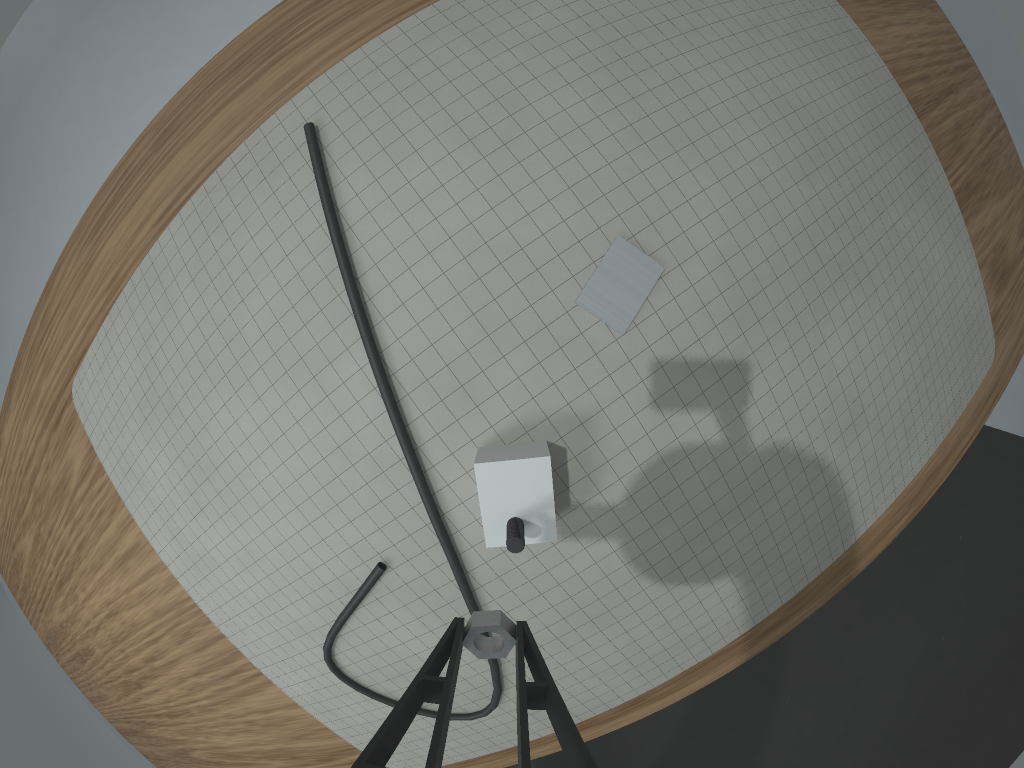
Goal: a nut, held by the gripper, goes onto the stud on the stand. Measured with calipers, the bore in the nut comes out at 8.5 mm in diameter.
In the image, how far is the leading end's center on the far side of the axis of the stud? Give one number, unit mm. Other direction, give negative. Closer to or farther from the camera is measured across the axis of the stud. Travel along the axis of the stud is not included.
-9

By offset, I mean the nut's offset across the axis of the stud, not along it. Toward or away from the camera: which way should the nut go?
Away from the camera

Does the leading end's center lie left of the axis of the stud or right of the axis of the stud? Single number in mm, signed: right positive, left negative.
-8
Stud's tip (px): (515, 546)
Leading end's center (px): (490, 626)
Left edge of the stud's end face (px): (506, 545)
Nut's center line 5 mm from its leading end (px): (489, 638)
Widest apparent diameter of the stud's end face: 18 px
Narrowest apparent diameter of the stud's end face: 15 px
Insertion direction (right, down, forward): [0.00, -0.15, 0.99]
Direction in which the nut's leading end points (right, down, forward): [0.00, -0.15, 0.99]
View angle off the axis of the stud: 31.3 degrees
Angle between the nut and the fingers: 9.4 degrees

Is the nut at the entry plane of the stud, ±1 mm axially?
No
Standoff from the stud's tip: 61 mm
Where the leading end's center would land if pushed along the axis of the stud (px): (497, 526)
